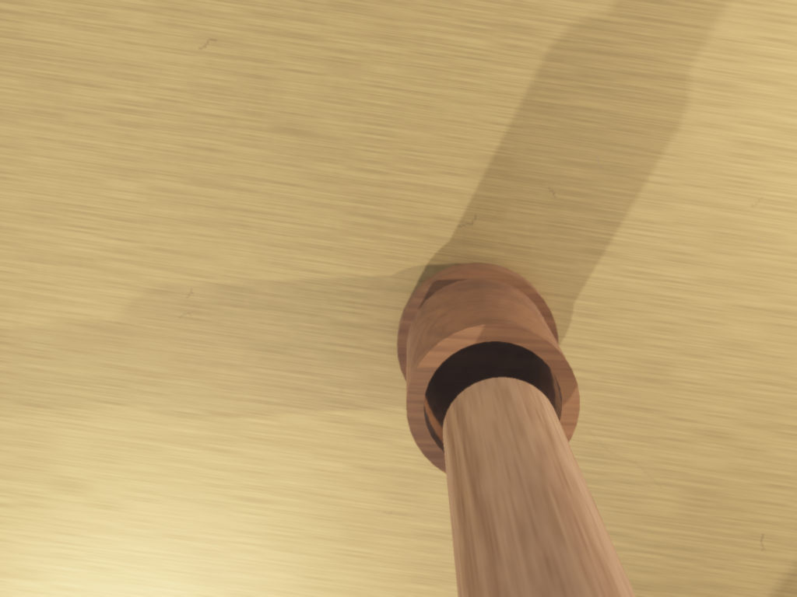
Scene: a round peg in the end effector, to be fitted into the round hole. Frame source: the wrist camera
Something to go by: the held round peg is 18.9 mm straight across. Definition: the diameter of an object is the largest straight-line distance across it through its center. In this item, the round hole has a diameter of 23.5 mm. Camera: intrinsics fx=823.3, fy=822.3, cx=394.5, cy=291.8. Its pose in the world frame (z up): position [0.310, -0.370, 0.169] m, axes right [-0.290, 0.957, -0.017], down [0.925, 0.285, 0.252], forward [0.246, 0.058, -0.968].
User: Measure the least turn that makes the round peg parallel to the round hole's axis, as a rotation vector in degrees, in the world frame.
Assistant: [0, 0, 0]
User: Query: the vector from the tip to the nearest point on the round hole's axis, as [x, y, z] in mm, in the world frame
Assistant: [-1.5, -1.2, 0.0]
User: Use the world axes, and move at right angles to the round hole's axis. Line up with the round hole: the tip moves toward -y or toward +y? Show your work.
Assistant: Move to the right ≈ -0.2 mm, along [-0.53, 0.85, 0.00]
Move away from the viewer ≈ -1.9 mm, along [0.85, 0.53, 0.00]
y: -0.2 × 0.85 + -1.9 × 0.53 = -1.2 mm
=> -y
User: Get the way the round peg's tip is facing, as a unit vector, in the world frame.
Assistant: [0.00, 0.00, -1.00]
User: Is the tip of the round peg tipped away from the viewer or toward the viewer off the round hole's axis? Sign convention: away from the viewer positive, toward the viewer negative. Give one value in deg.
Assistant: 0
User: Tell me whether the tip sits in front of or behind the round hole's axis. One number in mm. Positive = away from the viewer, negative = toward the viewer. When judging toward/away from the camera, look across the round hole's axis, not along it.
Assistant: 1.9
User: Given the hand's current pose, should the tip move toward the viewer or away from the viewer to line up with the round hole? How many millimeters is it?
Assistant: Toward, 1.9 mm
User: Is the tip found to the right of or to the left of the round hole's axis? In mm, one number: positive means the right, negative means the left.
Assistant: 0.2
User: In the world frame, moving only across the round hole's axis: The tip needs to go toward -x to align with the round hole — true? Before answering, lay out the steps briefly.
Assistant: Move to the right ≈ -0.2 mm, along [-0.53, 0.85, 0.00]
Move away from the viewer ≈ -1.9 mm, along [0.85, 0.53, 0.00]
x: -0.2 × -0.53 + -1.9 × 0.85 = -1.5 mm
=> Yes
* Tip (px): (500, 431)
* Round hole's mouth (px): (492, 406)
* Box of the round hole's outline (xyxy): [424, 341, 562, 469]
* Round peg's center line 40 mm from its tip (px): (537, 574)
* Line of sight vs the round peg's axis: 25°
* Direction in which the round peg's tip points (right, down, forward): [0.02, -0.25, 0.97]
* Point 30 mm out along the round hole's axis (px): (514, 493)
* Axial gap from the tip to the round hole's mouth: 6.2 mm
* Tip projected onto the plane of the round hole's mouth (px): (496, 416)
